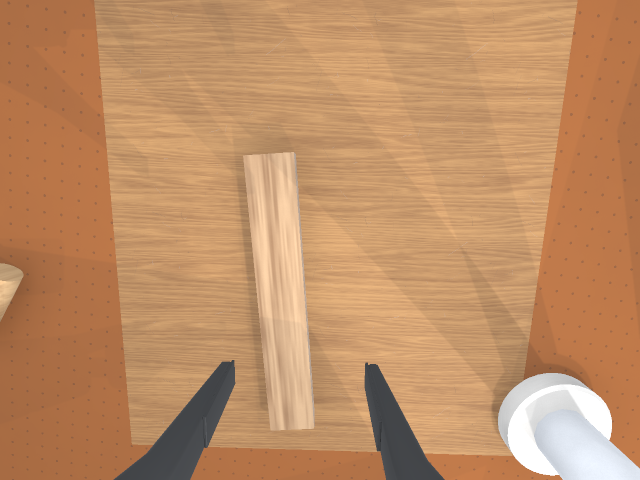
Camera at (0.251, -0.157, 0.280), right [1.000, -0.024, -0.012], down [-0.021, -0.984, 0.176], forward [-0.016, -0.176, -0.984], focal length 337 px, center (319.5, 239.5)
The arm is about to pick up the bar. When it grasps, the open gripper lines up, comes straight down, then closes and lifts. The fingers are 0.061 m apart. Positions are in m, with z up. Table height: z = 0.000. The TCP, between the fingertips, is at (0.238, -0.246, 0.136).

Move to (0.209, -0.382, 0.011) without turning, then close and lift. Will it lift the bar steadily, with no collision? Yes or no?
No

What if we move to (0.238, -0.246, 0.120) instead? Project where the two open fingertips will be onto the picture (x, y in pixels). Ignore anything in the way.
(243, 354) and (361, 356)
